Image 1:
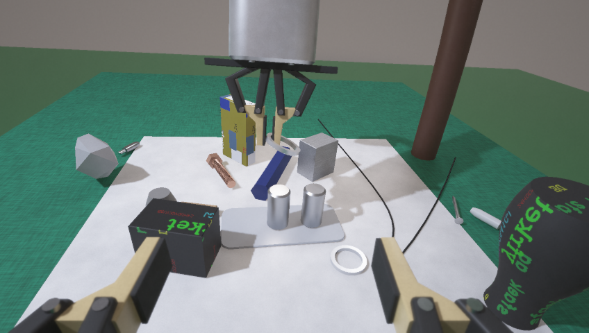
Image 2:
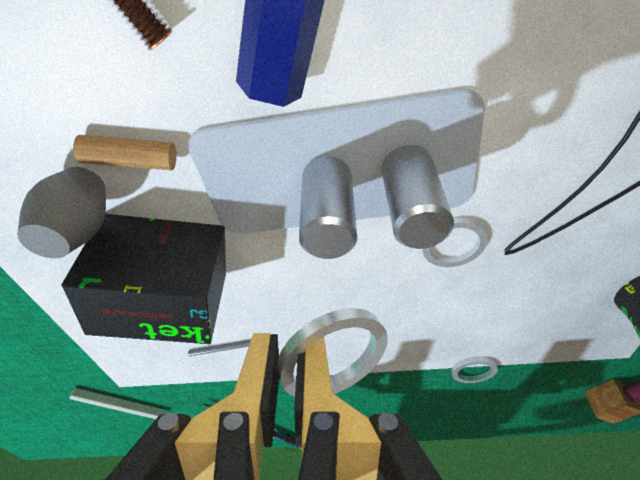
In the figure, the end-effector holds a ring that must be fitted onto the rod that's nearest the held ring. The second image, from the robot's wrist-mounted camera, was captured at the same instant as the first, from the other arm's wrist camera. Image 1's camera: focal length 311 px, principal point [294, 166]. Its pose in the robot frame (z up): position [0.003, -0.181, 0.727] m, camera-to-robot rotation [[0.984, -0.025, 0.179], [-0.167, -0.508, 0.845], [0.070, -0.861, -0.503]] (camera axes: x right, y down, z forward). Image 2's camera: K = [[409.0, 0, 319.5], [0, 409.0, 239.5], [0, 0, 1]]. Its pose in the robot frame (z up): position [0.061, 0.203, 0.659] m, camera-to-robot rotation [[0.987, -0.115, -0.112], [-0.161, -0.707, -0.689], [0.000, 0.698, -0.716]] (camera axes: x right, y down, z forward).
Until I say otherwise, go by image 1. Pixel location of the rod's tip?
[279, 189]

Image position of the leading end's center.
[281, 146]

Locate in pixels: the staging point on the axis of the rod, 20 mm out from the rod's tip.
[280, 173]

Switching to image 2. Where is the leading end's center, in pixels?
[330, 350]

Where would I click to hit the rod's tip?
[328, 242]

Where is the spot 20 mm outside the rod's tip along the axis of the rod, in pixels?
[328, 279]

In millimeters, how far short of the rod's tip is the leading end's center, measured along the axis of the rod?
50.7 mm

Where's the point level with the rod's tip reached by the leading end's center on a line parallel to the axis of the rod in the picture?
[328, 238]

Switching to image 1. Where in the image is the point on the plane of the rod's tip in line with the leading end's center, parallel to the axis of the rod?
[279, 188]

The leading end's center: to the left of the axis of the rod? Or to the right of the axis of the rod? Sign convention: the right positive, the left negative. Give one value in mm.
0.1

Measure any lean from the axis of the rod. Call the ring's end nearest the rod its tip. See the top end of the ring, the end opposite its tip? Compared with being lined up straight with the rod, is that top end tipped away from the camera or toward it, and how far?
Away from the camera, 7 degrees.

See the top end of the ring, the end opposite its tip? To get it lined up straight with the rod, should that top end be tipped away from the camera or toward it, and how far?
Toward the camera, 7 degrees.

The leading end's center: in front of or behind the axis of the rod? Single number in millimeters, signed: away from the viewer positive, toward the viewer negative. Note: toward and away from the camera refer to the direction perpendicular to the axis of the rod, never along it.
2.0

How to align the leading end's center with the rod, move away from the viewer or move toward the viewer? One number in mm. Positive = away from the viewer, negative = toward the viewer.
-2.0

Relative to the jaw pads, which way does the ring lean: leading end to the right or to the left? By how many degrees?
Hard to tell from this view: somewhere between 63° left and 9° left. A closer look or another angle would help.

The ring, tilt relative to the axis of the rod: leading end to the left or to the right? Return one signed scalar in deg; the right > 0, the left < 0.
-22

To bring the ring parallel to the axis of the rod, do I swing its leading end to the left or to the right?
right
